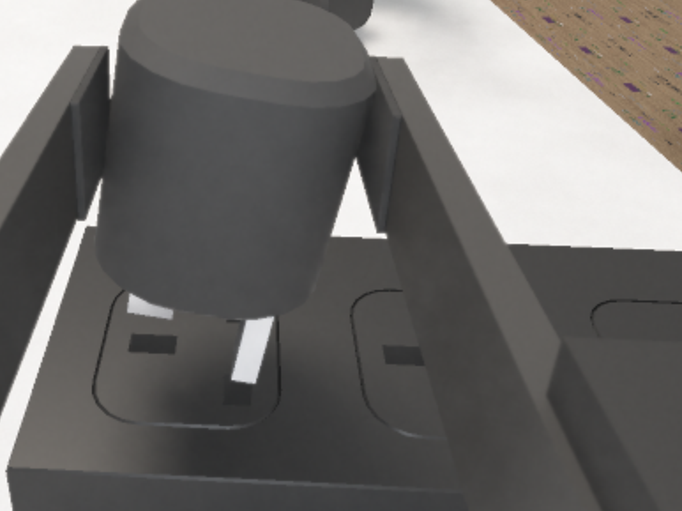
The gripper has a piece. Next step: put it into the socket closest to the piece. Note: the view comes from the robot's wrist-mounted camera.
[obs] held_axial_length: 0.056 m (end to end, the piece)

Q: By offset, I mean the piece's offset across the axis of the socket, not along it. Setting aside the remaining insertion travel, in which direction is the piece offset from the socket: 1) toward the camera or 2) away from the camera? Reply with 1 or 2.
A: 1

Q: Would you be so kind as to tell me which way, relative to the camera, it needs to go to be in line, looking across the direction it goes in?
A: Away from the camera

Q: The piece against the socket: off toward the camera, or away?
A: toward the camera

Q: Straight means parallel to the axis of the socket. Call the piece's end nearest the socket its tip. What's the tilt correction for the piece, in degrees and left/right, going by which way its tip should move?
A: 8.8° right

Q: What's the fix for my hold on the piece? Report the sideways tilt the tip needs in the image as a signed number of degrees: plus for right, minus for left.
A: 8.8°
